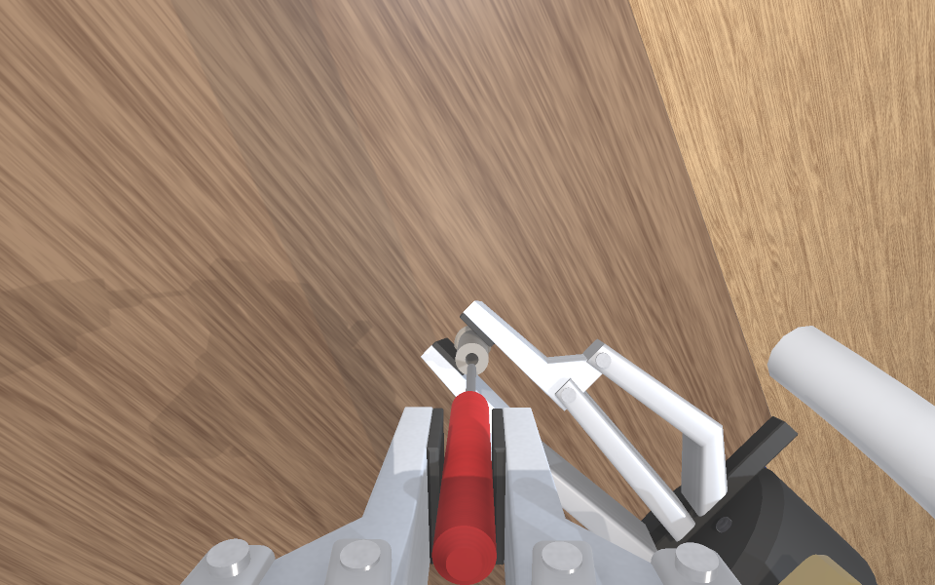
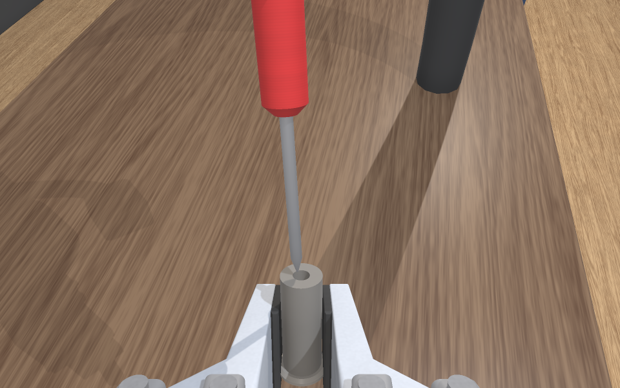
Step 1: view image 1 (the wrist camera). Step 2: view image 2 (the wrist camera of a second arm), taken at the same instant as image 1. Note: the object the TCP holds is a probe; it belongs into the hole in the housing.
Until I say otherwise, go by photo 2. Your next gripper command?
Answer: Tilt the probe's rear end 2.7° to the right and 2.5° away from the viewer, pivoting on its leading end. Shift the probe 1 mm to the right and 1 mm away from the viewer. Then guide it straight in.
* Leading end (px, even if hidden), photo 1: x=471, y=364
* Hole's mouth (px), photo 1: x=471, y=359
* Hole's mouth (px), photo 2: x=301, y=275
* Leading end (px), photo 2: x=297, y=271
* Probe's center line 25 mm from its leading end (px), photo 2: x=290, y=171
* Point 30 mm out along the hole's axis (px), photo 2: x=299, y=152
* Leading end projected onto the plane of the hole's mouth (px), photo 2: x=297, y=277
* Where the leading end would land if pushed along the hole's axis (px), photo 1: x=471, y=363
